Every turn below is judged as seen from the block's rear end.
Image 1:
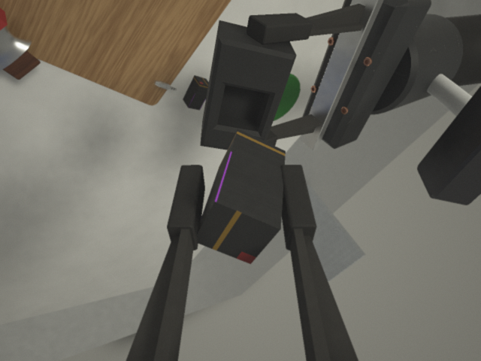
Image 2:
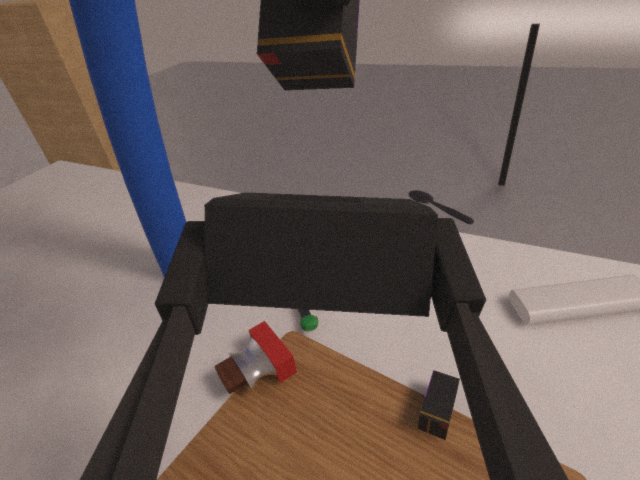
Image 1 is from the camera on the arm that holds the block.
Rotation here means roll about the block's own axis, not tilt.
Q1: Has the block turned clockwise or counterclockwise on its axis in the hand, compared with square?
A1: clockwise
